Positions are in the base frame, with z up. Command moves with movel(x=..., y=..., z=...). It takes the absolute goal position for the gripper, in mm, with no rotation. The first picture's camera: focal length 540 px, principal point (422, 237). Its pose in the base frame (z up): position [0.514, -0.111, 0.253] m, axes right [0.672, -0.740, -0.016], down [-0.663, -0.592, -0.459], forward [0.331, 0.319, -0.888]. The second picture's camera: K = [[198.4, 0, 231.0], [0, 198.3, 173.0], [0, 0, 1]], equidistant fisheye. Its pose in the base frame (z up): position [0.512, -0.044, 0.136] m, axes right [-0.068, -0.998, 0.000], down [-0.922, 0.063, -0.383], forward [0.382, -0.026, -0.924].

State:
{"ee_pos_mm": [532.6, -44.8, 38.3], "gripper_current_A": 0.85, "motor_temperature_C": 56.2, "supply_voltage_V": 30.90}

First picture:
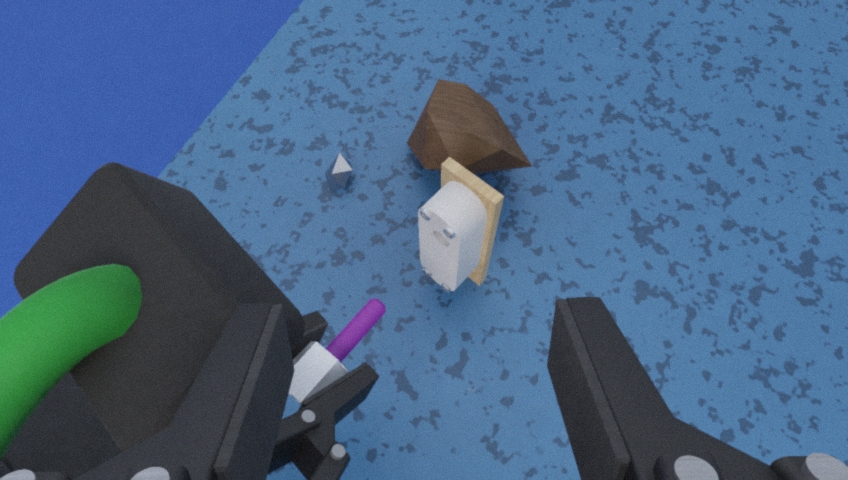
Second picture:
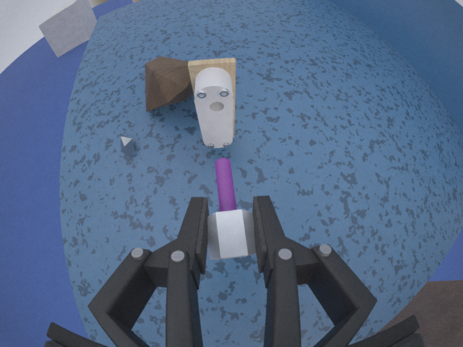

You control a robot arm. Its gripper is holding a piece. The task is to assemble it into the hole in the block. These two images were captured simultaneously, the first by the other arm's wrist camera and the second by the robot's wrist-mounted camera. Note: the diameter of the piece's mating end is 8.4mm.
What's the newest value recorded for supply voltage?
30.90 V
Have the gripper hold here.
movel(x=532.6, y=-44.8, z=38.3)
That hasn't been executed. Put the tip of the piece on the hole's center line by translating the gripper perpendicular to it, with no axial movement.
movel(x=532.6, y=-42.9, z=35.7)
